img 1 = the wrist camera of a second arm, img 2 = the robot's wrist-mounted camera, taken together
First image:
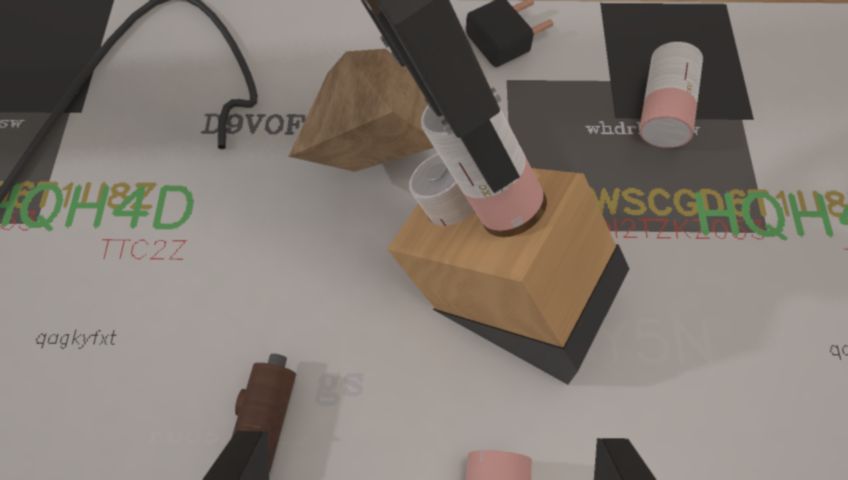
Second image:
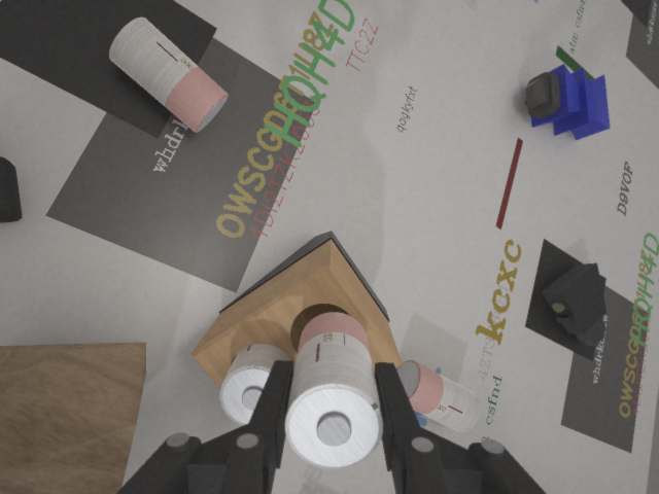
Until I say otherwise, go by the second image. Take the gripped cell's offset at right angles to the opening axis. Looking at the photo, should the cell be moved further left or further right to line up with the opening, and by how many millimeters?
Further left, 4 mm
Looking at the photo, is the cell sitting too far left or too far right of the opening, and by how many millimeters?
Too far right, 4 mm
